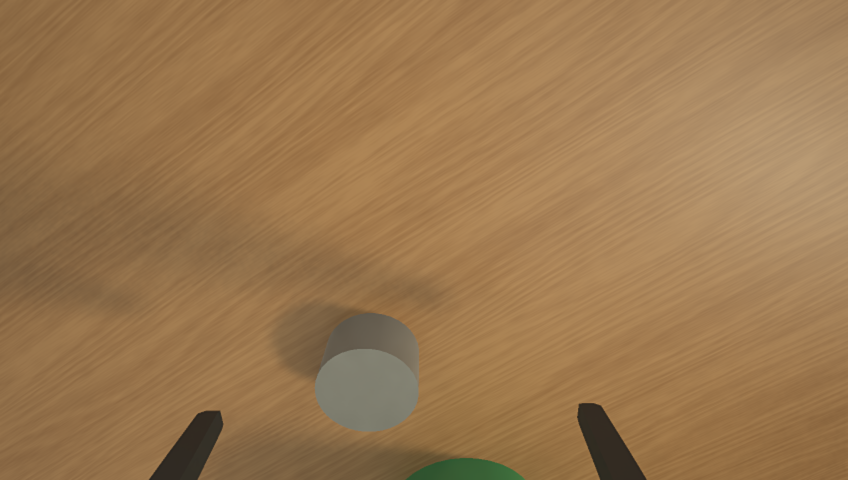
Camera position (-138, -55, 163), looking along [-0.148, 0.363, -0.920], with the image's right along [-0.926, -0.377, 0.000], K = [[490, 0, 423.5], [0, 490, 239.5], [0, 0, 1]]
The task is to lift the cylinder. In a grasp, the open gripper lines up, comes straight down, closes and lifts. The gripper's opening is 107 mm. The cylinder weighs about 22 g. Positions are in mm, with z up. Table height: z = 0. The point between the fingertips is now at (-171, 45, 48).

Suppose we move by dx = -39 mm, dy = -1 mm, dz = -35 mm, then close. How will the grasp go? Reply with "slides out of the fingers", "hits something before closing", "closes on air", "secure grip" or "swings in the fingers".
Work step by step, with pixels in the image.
Open fingertips: (360, 378) and (644, 373)
Their height above the table: 14 mm
Way in: a finger hits the cylinder at (357, 401).
Answer: hits something before closing

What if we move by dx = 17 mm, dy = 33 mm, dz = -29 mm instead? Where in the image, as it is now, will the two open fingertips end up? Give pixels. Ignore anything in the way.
(185, 411) and (471, 406)
